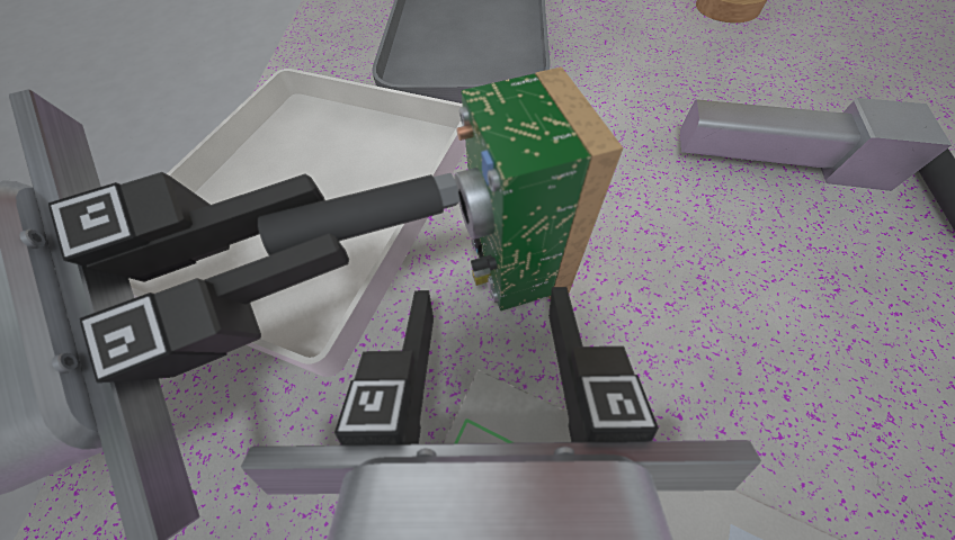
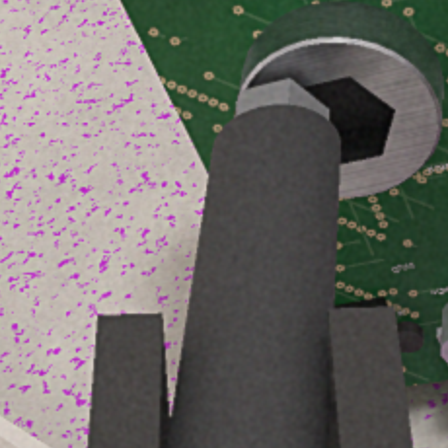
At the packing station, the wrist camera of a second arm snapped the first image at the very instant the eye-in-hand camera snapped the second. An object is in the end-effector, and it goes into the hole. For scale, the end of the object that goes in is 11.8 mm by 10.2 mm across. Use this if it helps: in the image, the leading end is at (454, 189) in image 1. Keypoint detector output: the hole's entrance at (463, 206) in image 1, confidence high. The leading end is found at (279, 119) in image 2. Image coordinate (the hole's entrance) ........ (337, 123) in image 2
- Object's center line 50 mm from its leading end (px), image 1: (303, 228)
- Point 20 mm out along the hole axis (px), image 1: (406, 222)
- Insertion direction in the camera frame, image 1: [0.95, -0.28, 0.12]
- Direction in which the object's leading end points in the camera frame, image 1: [0.93, -0.29, 0.23]
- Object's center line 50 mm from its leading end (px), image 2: (249, 425)
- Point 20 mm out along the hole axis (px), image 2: (324, 243)
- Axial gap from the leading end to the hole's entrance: 1 mm
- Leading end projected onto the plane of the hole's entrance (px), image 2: (280, 111)
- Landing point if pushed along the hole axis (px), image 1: (458, 188)
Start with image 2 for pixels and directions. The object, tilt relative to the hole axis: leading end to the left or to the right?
Left
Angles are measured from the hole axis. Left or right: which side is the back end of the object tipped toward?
Right
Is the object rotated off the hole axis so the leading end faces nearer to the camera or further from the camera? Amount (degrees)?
Further, 6°
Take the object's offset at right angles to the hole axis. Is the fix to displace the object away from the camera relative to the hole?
Yes
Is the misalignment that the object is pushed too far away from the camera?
No
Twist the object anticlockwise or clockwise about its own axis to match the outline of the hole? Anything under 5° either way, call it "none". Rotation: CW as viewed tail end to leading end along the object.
none
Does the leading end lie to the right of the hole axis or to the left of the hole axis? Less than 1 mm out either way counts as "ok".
Left
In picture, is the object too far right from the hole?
No
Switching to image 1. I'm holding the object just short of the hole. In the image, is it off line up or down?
up
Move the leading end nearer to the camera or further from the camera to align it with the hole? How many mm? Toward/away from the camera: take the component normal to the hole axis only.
Nearer, 1 mm
